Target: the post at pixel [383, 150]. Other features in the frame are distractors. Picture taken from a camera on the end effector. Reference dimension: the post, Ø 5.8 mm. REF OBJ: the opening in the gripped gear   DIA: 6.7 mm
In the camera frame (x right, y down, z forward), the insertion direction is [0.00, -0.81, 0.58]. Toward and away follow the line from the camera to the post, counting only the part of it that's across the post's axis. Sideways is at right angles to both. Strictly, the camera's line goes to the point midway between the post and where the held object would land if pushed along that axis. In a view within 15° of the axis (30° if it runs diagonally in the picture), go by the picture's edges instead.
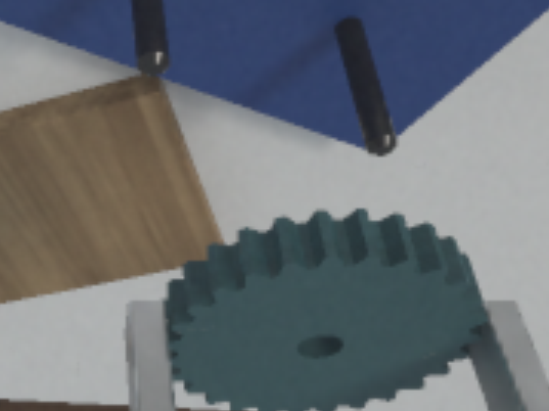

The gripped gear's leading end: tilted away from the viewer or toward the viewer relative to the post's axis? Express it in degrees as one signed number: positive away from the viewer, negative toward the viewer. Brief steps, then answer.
Leading end at [311, 303]
10 mm back along its center line: [322, 361]
If it were straight, that would be at [322, 362]
The difference has a component of 1.1 px toward the viewer
At about 3.13 px/mm, that's 1.1 / 3.13 = 0.4 mm
Its tail end leans asin(0.4 / 10) = 2° that way, so its leading end points away from the viewer
So: 2

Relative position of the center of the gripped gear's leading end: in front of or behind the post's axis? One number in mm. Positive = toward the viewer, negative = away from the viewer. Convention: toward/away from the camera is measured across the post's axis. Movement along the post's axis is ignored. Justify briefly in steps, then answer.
Leading end at [311, 303], post at [383, 150]
Gap along the axis ≈ 41.0 mm
Pushed straight on, it lands at [271, 103]
Its miss has a component of 73.5 px toward the viewer
Scale that way ≈ 3.47 px/mm
Offset = 73.5 / 3.47 = 21.2 mm
So: 21.2

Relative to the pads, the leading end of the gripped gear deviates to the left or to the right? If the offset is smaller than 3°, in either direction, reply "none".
none
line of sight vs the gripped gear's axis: 59°
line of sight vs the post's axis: 53°
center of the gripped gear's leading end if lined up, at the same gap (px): [437, 344]
